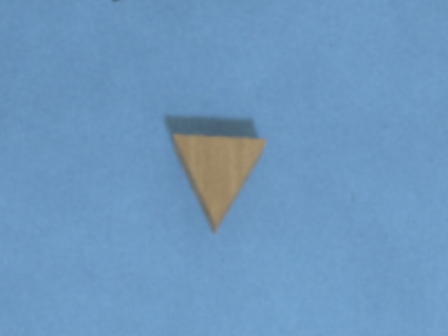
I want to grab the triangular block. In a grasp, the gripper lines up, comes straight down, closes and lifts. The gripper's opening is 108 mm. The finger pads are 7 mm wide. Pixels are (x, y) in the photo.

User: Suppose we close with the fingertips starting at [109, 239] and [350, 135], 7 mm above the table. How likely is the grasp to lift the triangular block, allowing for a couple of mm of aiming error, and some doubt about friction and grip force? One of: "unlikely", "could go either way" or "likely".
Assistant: could go either way
